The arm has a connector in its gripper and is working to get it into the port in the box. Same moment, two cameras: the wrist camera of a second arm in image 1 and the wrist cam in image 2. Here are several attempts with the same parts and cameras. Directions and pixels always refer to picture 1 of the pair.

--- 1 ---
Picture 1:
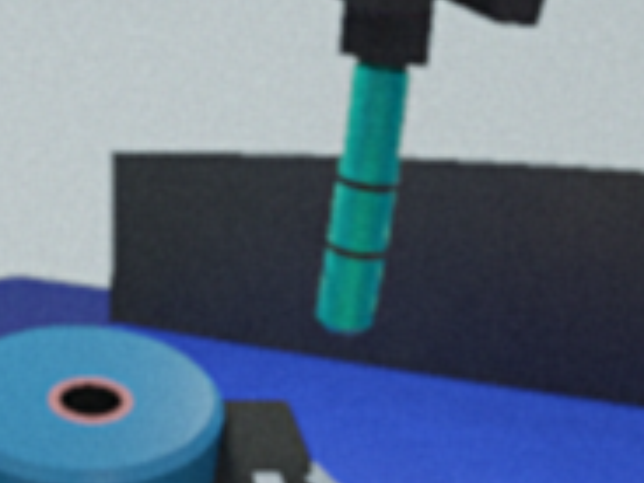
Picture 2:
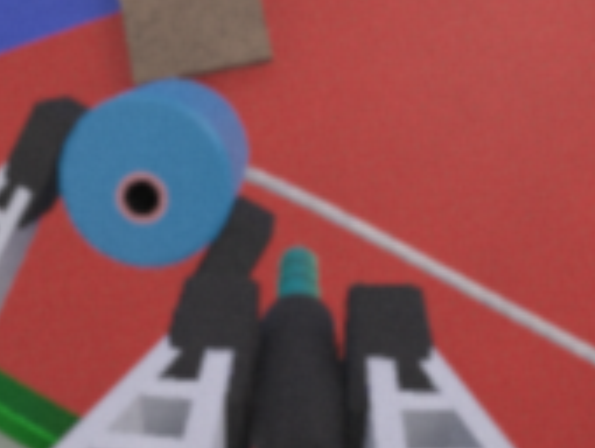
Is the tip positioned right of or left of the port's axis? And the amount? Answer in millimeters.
Right, 26.6 mm
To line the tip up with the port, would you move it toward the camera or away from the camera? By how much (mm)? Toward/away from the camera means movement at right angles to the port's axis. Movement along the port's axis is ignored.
Toward, 11.1 mm

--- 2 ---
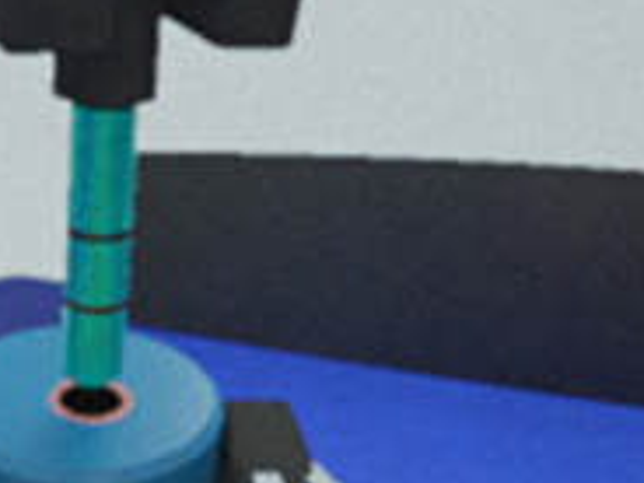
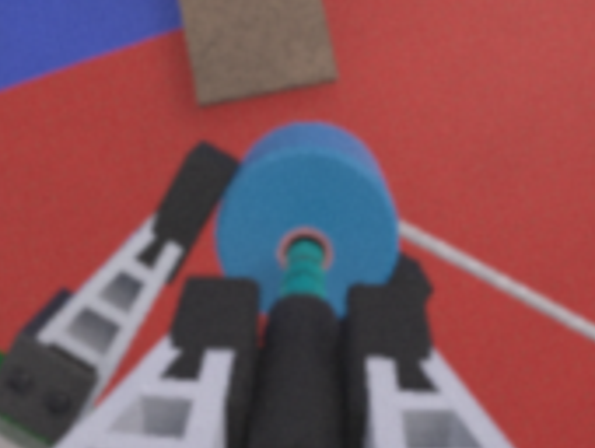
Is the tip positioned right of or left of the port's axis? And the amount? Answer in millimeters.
0.0 mm
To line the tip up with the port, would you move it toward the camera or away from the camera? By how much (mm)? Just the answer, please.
0.0 mm

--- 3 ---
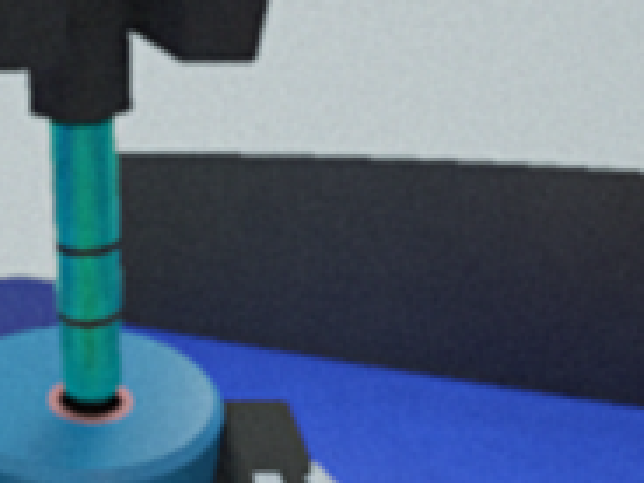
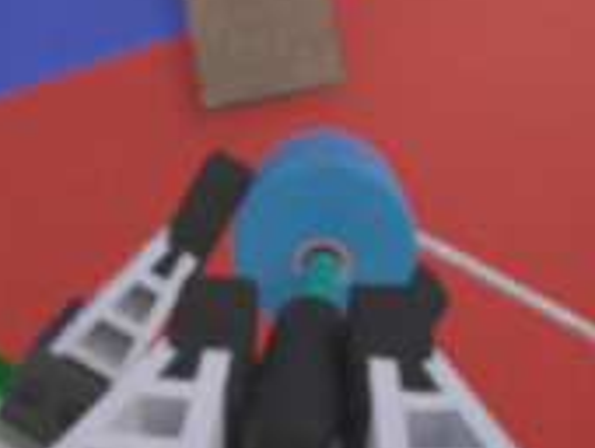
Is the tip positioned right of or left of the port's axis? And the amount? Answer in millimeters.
Right, 0.1 mm
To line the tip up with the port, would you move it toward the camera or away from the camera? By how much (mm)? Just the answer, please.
Away, 0.2 mm

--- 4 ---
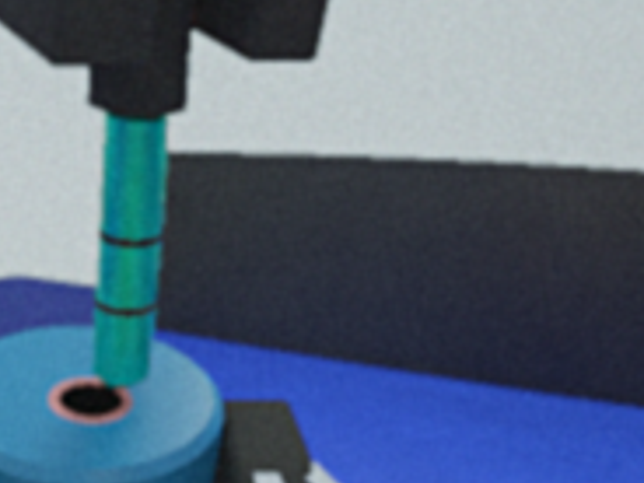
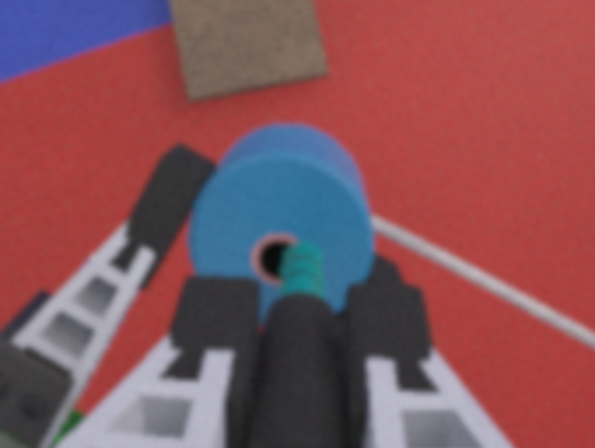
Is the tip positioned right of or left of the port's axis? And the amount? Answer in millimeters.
Right, 3.0 mm
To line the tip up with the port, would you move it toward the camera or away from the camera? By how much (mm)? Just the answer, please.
Toward, 2.7 mm
